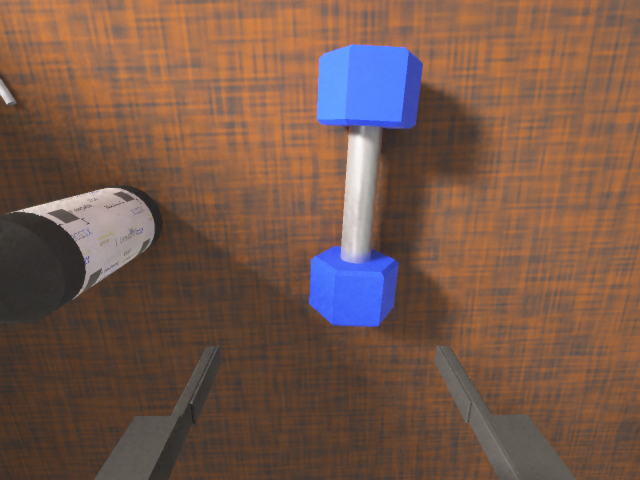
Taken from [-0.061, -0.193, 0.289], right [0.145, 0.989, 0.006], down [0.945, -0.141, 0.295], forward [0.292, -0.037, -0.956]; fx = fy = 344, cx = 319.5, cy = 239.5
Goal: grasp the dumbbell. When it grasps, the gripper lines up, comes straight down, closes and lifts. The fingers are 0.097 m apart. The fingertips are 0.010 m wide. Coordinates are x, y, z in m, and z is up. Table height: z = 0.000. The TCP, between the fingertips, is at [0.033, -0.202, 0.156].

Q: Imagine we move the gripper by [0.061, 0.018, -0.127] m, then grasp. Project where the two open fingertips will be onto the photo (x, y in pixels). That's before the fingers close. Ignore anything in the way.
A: [297, 321] and [411, 321]

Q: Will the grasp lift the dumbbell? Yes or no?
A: No

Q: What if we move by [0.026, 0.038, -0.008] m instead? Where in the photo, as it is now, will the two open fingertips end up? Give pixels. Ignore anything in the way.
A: [312, 380] and [510, 379]

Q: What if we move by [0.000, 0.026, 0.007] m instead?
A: [274, 356] and [501, 356]

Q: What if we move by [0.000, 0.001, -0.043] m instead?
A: [243, 308] and [413, 307]

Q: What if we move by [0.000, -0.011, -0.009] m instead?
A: [203, 346] and [407, 345]
